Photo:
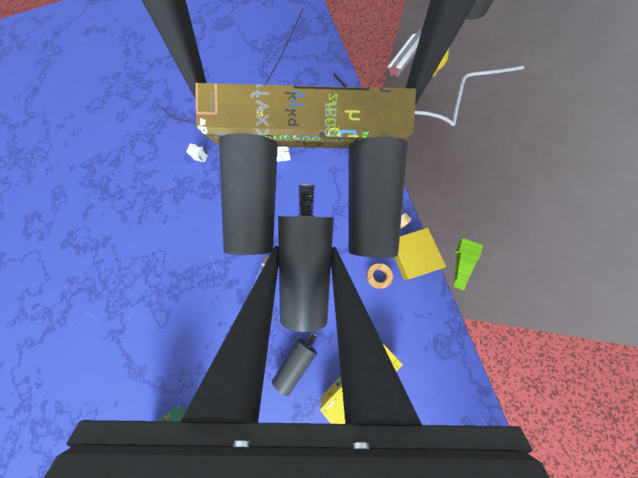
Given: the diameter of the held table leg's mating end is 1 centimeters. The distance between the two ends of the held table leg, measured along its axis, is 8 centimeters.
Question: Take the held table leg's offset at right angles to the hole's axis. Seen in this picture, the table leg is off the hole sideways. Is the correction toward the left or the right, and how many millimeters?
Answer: Toward the right, 3 mm

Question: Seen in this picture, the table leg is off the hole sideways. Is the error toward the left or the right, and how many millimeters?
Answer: Toward the left, 3 mm

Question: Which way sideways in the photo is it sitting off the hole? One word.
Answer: left
